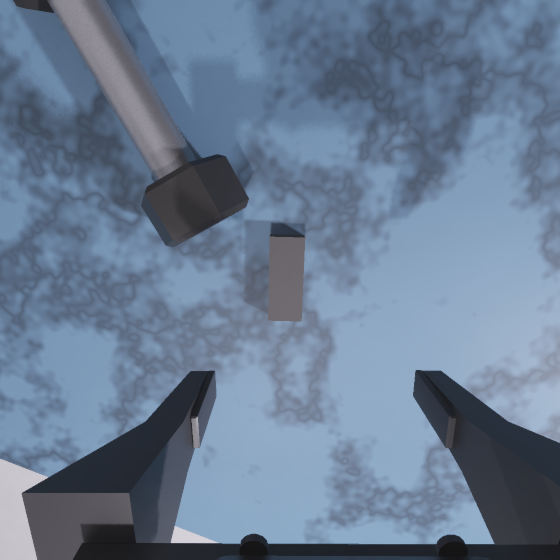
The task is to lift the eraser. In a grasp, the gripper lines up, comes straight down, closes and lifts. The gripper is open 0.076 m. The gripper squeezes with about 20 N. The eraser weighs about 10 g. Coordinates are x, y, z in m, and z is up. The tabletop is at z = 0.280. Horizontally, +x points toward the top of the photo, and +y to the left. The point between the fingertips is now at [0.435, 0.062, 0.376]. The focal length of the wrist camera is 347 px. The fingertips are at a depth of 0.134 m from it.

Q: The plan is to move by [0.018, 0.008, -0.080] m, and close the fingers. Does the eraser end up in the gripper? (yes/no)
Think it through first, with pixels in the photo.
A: Open fingertips: [226, 284] and [353, 284]
Their height above the table: 0.016 m
Way in: clear.
Between the pads: nothing. They close 0.004 m short of it.
Answer: no

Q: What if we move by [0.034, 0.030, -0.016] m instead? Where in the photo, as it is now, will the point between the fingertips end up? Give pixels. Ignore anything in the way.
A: [239, 286]

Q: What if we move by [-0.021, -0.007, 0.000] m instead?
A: [331, 430]

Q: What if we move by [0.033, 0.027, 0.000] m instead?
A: [241, 302]

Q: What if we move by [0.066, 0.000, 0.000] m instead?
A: [319, 209]
